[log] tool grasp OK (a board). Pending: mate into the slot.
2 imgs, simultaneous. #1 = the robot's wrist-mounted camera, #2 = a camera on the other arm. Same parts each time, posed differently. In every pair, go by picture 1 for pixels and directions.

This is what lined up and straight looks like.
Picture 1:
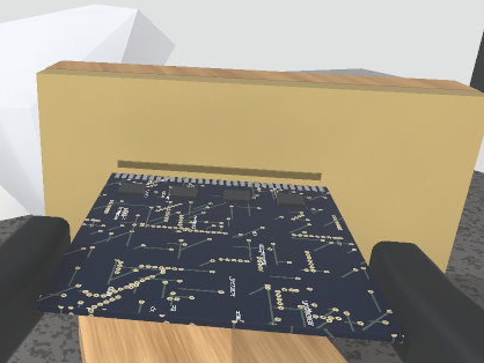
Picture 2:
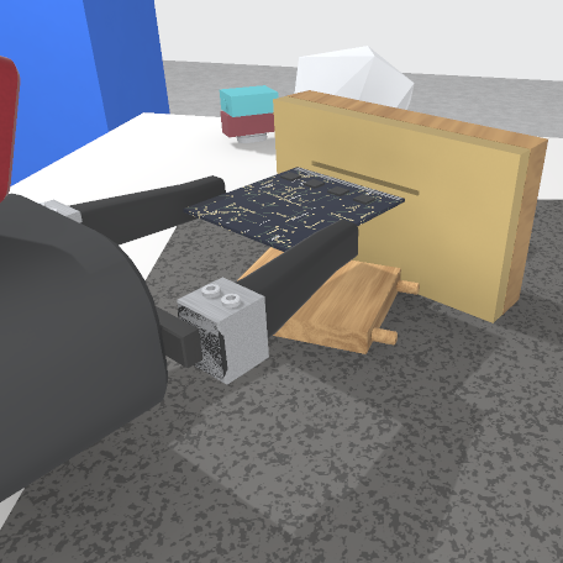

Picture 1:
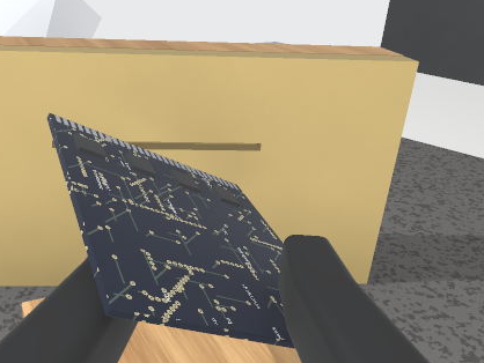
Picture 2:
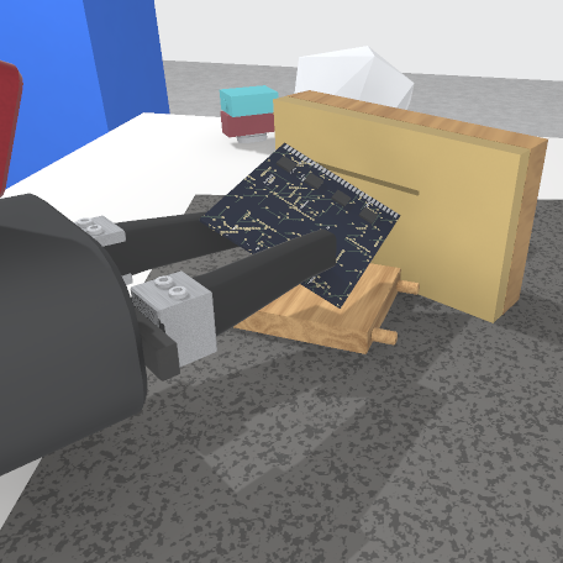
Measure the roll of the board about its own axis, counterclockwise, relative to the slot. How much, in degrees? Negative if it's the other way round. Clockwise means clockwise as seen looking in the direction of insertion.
-27
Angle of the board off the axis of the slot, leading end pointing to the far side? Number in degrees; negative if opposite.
-11
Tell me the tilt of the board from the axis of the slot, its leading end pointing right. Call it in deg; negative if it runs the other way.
-14
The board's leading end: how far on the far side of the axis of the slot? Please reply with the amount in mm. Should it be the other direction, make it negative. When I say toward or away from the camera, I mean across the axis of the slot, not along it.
-1.7
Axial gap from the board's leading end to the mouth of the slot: 12.1 mm

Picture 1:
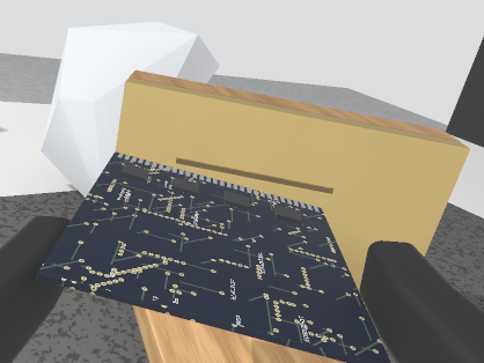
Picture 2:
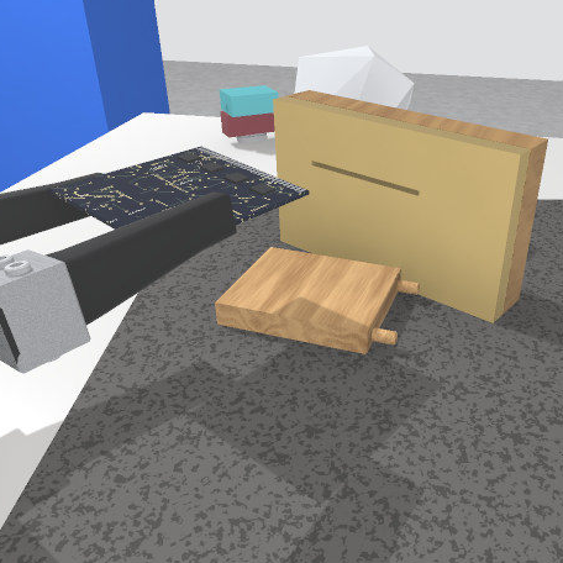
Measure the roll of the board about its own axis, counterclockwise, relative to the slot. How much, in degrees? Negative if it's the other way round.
-4
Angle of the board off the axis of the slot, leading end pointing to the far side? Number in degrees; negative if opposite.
0
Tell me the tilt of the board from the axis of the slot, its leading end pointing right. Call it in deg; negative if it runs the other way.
0
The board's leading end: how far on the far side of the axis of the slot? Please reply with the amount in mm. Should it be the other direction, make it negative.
-18.2
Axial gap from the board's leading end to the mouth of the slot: 51.8 mm

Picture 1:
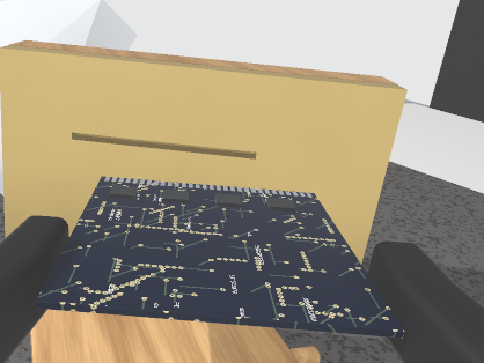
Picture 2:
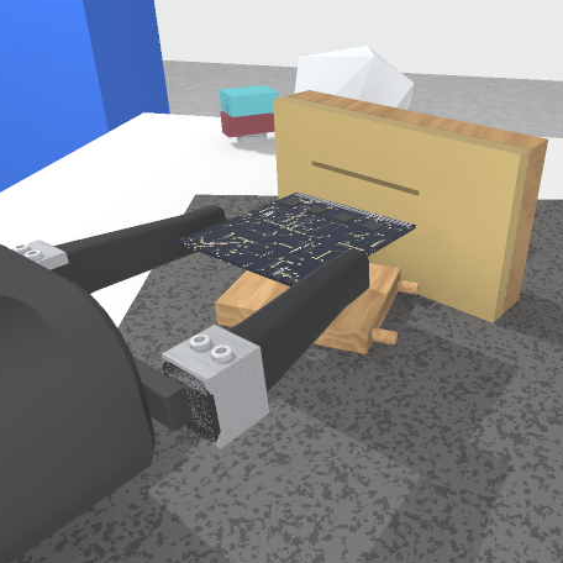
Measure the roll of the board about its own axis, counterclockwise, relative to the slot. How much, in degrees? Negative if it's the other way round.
1
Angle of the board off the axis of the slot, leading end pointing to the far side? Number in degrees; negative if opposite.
2
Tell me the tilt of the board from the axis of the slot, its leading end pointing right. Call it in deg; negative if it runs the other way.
-2
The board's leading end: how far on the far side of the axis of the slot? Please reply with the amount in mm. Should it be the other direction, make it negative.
2.5
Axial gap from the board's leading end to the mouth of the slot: 26.4 mm
